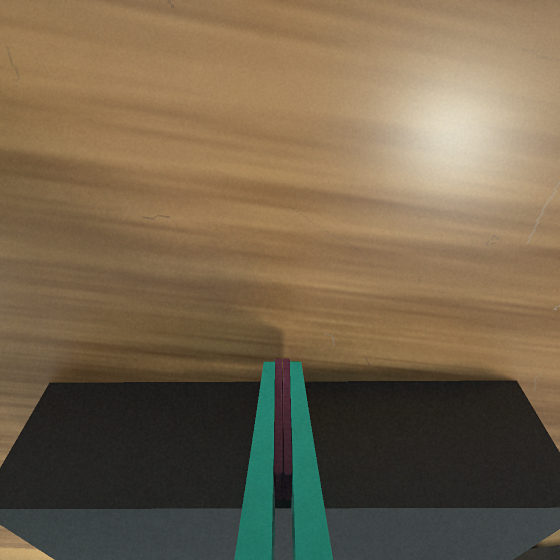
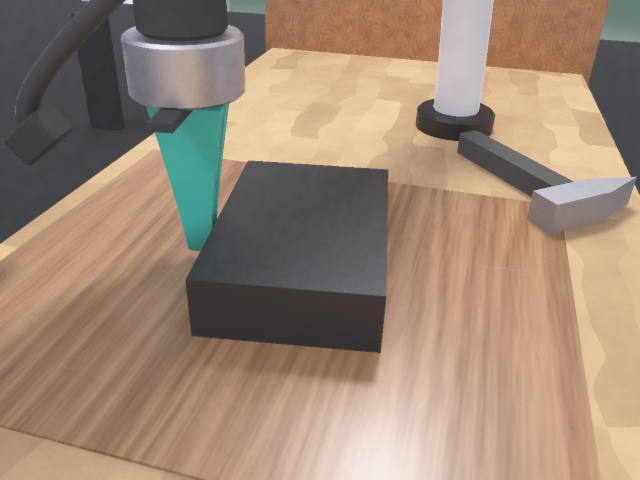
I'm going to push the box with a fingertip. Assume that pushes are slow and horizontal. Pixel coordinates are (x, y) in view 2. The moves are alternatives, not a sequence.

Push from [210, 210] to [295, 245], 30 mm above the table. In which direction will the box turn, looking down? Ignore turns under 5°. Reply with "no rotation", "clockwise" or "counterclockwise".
counterclockwise

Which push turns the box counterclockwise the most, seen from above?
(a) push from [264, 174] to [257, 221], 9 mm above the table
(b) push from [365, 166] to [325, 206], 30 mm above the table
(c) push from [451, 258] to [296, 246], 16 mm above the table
(a)

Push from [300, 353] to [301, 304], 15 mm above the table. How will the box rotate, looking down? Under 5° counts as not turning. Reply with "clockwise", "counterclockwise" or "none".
none

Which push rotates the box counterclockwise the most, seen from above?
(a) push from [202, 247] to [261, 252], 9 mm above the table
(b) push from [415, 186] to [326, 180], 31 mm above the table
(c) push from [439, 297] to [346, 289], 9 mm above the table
(b)

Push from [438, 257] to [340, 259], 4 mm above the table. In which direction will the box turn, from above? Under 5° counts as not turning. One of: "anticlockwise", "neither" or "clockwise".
neither

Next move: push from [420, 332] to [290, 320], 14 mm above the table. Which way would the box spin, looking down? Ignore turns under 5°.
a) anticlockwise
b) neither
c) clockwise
c

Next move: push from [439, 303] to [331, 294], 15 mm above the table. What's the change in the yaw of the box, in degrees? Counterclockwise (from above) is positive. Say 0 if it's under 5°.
-17

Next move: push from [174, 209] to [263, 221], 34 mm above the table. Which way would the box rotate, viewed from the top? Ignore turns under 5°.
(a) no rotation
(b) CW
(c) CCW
a

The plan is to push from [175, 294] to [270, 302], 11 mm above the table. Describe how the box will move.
It slides, and turns counterclockwise by about 25° (seen from above).

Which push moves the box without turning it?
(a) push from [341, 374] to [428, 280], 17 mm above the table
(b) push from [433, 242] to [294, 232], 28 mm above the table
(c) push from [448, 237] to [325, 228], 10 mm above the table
(b)
